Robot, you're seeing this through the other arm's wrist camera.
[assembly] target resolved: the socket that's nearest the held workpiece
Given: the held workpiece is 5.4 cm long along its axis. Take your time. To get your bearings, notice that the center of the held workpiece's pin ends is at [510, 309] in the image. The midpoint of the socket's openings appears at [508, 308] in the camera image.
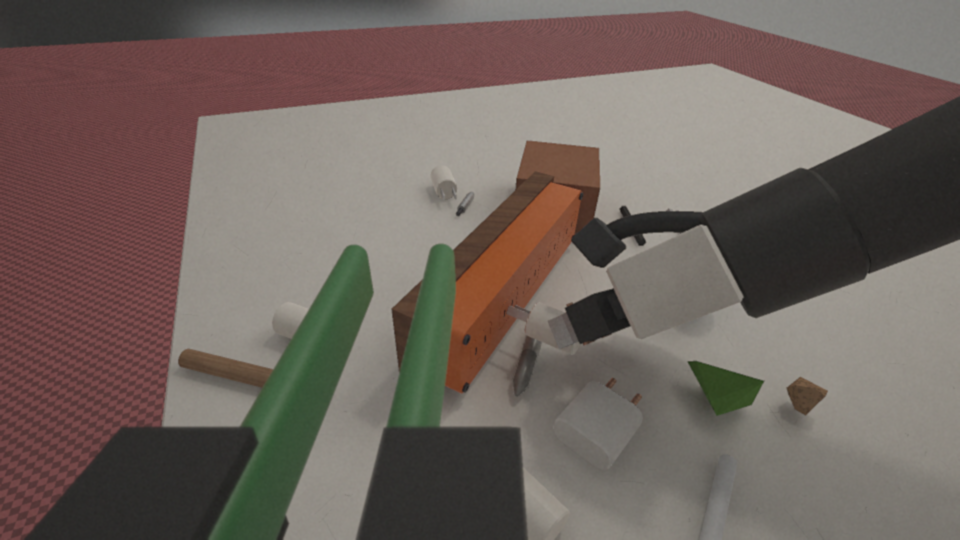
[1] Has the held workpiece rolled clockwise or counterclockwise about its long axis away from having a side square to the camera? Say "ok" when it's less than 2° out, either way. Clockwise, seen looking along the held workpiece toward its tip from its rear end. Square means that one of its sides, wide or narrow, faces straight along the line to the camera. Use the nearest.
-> counterclockwise
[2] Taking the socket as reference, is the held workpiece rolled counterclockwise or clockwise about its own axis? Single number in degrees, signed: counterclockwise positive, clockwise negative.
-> -36
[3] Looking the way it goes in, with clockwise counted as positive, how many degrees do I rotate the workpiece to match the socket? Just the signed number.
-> -36
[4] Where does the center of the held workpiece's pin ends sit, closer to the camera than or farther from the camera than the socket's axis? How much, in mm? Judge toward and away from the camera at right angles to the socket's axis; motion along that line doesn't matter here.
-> Can't tell exactly from this view: somewhere between 2 mm closer and 9 mm farther. A closer look or another angle would help.
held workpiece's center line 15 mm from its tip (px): [529, 316]
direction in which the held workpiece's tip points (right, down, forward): [-0.85, -0.34, 0.40]
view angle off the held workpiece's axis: 72°
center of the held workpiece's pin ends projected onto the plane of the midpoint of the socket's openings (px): [508, 308]
